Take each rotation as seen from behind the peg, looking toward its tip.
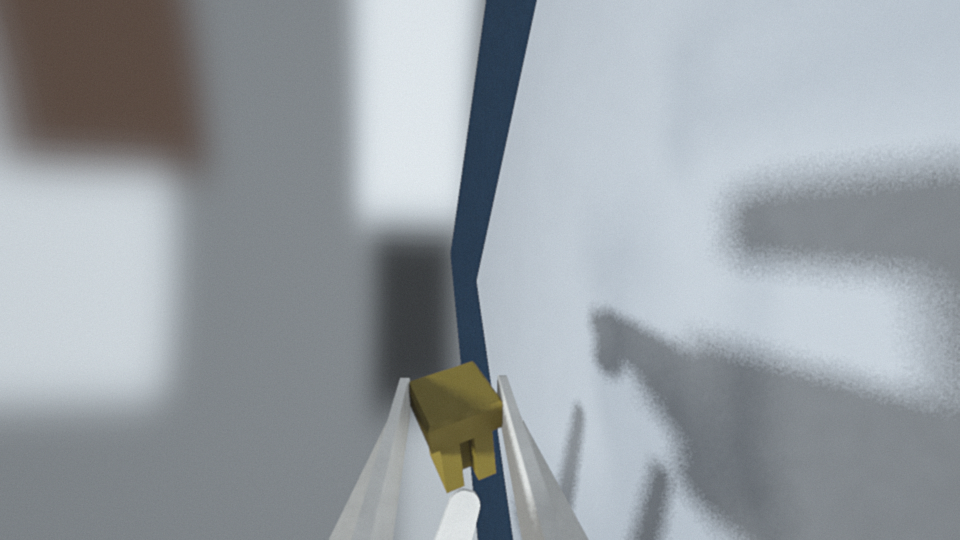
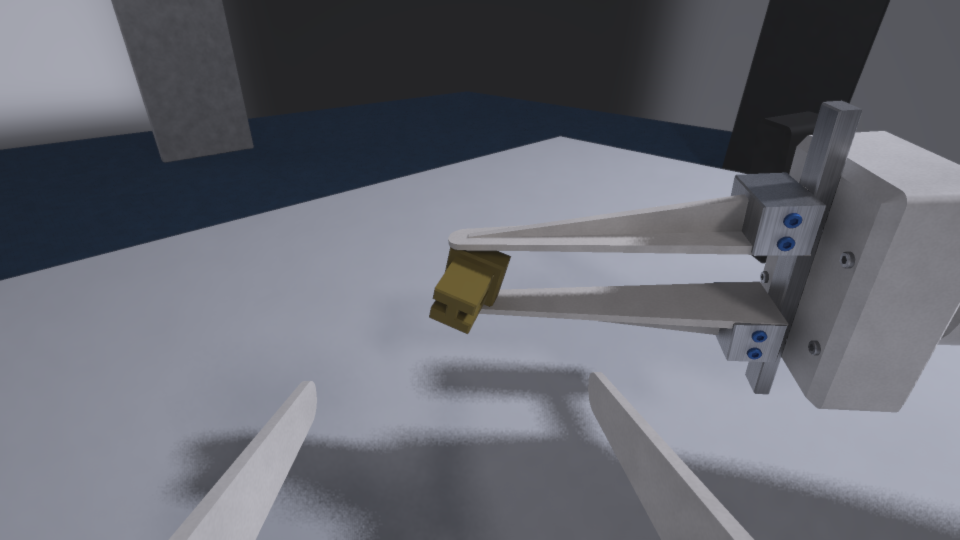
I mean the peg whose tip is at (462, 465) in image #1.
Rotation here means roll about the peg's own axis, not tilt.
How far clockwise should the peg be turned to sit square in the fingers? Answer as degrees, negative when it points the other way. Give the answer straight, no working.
20
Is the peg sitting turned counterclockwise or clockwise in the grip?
Counterclockwise
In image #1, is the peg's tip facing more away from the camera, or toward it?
Away
